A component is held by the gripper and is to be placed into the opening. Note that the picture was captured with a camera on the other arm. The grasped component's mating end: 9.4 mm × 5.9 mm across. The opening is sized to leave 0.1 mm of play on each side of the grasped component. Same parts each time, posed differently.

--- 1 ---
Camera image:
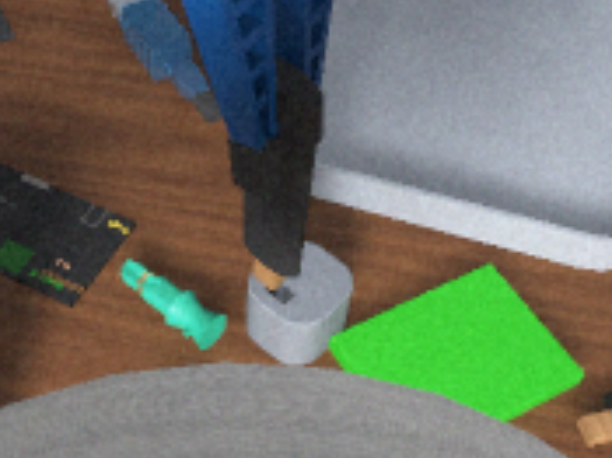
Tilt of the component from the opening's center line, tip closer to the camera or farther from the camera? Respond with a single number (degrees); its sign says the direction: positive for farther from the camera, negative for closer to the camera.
0
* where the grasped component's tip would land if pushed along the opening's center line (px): (268, 290)
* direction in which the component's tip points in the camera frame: [-0.02, 0.47, 0.88]

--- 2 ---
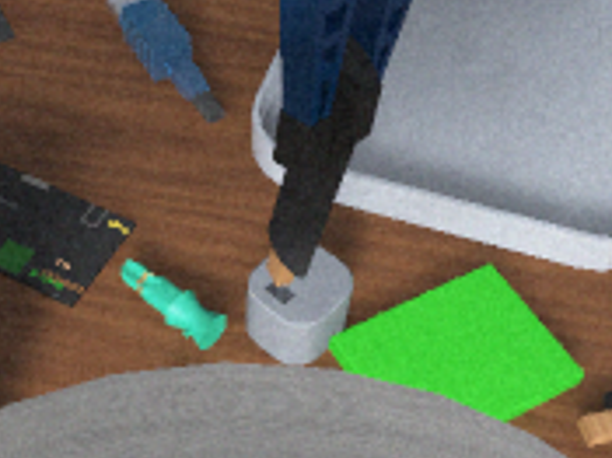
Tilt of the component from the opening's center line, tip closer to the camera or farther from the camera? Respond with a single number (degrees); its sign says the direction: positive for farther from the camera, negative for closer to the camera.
-5
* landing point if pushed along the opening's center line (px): (276, 294)
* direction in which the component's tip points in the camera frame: [-0.18, 0.53, 0.83]

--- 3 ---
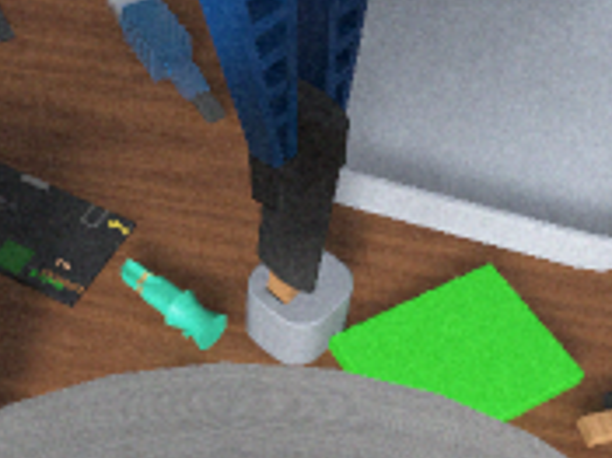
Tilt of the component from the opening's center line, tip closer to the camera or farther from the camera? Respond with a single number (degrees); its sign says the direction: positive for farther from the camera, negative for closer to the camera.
+1
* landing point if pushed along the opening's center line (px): (282, 296)
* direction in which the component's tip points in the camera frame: [-0.04, 0.46, 0.89]

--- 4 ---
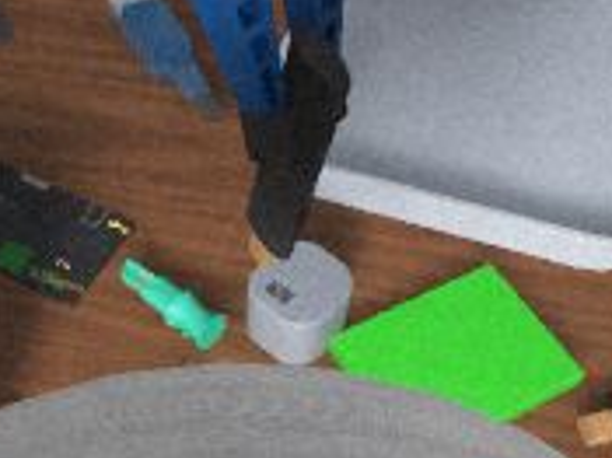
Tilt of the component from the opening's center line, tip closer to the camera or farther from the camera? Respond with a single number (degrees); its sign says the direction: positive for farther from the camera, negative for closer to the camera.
+1
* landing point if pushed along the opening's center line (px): (260, 275)
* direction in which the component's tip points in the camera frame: [-0.16, 0.44, 0.89]

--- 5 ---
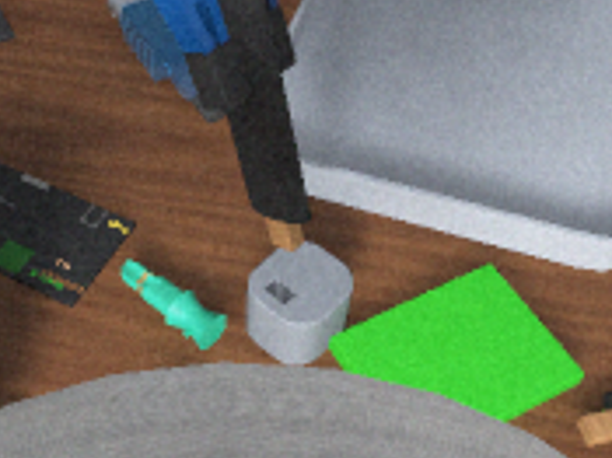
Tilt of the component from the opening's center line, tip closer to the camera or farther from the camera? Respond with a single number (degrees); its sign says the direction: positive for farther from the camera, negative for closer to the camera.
-13
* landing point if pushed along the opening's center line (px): (283, 287)
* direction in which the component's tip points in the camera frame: [0.23, 0.67, 0.71]

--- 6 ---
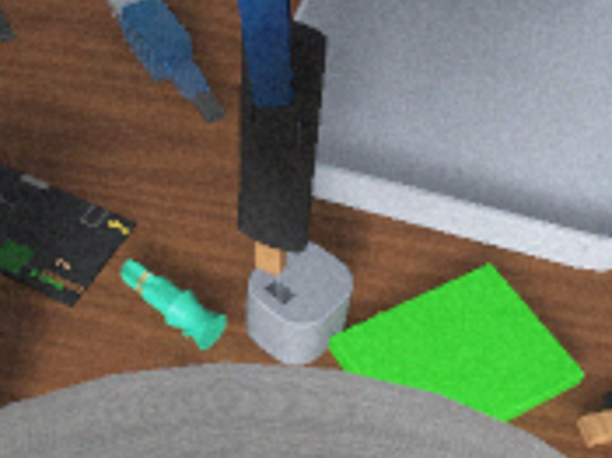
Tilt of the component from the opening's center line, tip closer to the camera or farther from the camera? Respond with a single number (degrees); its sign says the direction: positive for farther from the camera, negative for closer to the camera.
-9
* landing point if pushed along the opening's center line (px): (268, 283)
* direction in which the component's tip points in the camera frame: [-0.01, 0.61, 0.79]

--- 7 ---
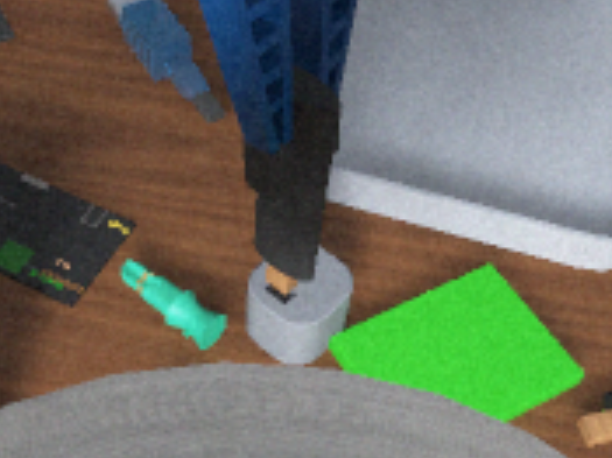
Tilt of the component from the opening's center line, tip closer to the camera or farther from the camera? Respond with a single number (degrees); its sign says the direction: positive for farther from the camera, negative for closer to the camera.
0
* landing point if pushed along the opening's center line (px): (280, 291)
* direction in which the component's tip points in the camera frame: [-0.02, 0.47, 0.88]

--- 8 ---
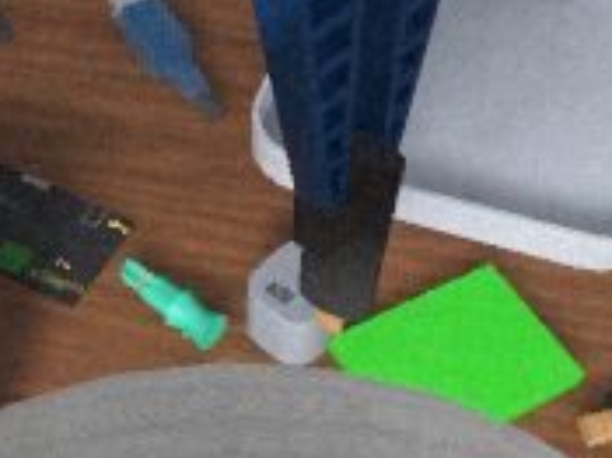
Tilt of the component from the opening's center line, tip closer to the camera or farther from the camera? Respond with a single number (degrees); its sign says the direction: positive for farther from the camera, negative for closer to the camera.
+3
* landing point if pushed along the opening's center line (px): (328, 330)
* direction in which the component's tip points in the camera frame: [0.02, 0.42, 0.91]
